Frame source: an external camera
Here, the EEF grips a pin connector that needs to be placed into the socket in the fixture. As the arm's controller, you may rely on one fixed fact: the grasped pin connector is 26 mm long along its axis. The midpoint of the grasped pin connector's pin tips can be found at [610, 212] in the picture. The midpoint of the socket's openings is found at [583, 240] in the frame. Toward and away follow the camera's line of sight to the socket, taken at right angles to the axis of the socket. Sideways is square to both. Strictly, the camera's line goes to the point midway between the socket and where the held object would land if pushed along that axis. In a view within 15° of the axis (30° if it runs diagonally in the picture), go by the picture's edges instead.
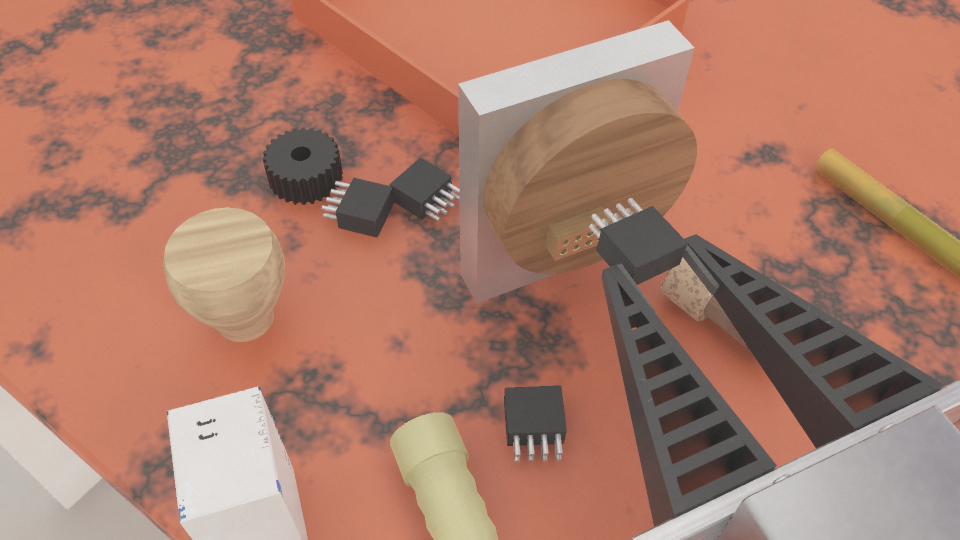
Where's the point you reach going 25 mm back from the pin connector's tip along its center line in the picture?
[656, 263]
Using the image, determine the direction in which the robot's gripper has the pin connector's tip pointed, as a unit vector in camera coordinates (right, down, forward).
[-0.51, -0.69, 0.51]
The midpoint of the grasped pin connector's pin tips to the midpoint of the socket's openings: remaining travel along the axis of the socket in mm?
5.5 mm
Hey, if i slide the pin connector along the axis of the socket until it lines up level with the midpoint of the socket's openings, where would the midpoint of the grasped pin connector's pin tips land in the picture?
[602, 201]
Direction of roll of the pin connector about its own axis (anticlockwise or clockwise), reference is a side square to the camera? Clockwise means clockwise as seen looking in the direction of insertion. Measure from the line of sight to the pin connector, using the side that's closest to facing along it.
clockwise
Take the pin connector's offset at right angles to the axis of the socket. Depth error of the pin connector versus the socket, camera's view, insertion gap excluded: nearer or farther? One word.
nearer
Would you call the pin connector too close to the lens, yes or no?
Yes
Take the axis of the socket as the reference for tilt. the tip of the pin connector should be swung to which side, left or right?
right
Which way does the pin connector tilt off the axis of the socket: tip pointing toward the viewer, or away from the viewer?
toward
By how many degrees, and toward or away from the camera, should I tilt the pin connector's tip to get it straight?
3 degrees, away from the camera.
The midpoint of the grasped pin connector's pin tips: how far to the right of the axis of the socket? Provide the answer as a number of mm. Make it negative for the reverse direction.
13.2
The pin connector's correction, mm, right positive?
-13.2 mm
